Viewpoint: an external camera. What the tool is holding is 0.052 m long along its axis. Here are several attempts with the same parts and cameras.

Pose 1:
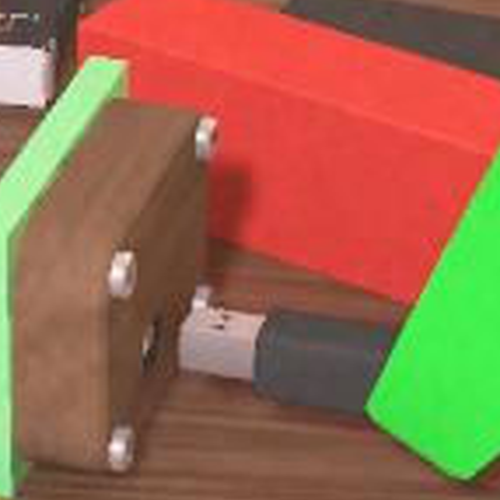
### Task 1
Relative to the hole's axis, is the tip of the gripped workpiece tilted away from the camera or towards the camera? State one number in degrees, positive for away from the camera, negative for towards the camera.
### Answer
0
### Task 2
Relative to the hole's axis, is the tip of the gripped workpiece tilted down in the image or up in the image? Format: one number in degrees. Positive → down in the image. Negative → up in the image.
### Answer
0
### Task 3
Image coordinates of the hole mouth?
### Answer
[151, 345]
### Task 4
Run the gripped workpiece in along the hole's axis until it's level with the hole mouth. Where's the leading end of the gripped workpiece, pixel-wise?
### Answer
[151, 332]

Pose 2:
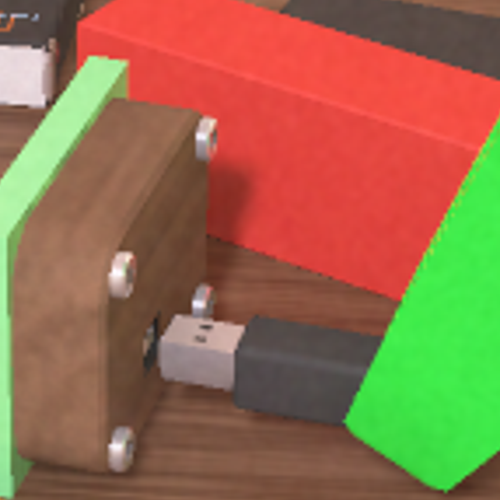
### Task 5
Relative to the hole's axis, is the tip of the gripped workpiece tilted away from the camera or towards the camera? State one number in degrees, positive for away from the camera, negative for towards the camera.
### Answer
0
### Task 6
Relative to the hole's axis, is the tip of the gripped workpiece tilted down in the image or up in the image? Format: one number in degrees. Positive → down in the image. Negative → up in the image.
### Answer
0
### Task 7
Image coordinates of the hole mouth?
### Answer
[151, 345]
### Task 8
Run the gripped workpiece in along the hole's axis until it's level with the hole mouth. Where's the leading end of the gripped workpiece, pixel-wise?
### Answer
[151, 345]

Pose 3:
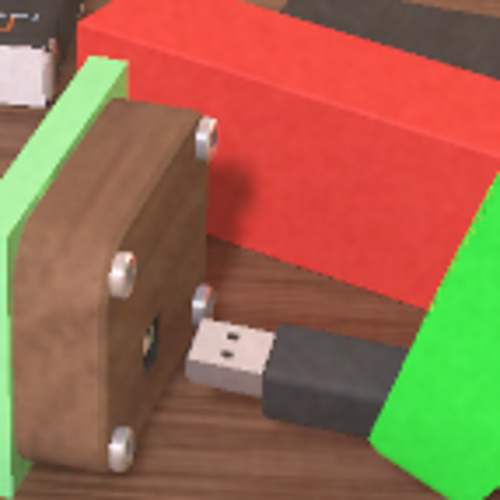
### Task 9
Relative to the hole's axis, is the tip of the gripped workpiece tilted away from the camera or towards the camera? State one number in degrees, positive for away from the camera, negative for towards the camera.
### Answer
-2
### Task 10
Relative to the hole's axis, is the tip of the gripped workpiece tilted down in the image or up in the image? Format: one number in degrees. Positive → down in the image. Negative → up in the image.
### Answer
-2
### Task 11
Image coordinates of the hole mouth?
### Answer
[151, 345]
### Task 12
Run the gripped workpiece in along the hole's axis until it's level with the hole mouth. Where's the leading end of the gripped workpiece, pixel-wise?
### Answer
[151, 346]

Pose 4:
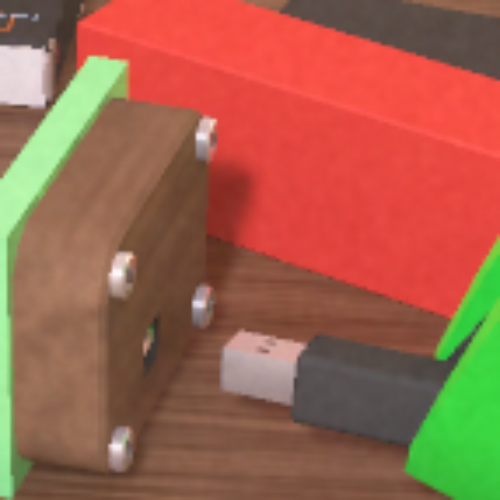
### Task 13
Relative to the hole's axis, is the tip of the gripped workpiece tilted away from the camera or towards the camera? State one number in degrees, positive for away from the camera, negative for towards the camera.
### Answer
+3
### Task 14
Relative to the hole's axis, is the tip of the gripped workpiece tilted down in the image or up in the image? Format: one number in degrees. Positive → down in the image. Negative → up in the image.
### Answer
-2
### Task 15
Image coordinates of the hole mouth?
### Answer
[151, 345]
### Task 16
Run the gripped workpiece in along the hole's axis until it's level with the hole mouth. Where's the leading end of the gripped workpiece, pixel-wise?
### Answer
[153, 348]

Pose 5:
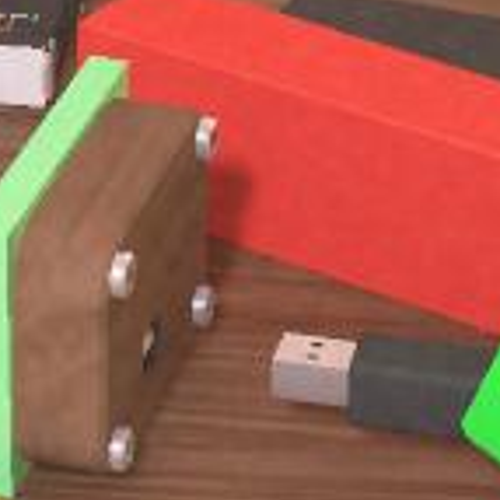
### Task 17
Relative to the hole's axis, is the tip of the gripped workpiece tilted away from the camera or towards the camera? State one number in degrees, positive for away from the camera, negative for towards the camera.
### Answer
-2
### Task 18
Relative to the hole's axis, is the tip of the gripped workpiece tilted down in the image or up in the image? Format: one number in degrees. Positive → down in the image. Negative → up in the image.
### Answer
+2
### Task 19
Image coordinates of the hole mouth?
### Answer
[151, 345]
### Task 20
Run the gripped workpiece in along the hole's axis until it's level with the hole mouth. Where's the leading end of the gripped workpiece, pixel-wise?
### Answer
[154, 345]

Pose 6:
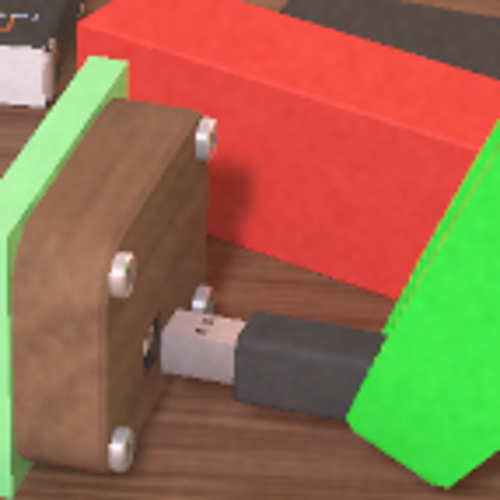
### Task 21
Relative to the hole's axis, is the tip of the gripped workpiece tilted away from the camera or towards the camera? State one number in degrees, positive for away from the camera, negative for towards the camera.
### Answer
0
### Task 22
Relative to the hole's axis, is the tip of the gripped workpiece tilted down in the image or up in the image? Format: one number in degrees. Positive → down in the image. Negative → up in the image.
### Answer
0
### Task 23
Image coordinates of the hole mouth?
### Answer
[151, 345]
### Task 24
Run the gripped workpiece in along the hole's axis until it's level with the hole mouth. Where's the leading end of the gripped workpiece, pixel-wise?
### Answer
[155, 339]

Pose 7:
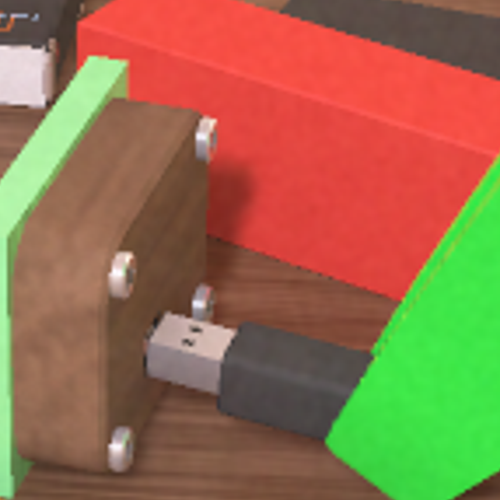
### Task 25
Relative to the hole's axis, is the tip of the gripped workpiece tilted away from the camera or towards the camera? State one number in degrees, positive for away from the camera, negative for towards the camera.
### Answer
-1
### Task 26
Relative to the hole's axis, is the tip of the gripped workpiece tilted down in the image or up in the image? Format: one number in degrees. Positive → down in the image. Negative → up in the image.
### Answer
-5
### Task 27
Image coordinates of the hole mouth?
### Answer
[151, 345]
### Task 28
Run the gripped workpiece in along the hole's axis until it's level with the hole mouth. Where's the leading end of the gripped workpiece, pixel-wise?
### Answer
[151, 345]

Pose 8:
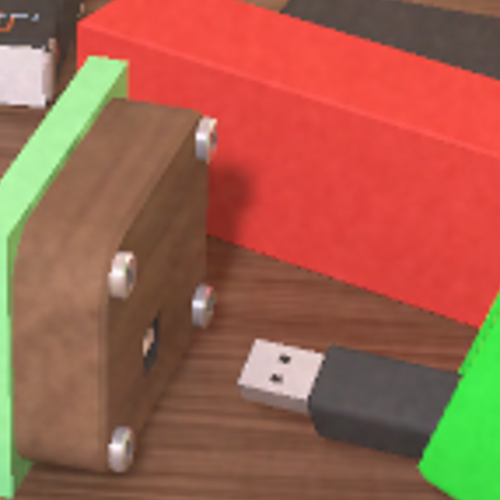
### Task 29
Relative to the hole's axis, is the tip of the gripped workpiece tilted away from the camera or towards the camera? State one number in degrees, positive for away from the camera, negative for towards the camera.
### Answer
+7
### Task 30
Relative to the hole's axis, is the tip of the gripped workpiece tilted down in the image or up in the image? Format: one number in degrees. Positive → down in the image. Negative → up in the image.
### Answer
-3
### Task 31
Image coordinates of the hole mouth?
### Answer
[151, 345]
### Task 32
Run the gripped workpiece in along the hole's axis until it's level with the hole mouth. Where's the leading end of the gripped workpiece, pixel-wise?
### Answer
[155, 356]
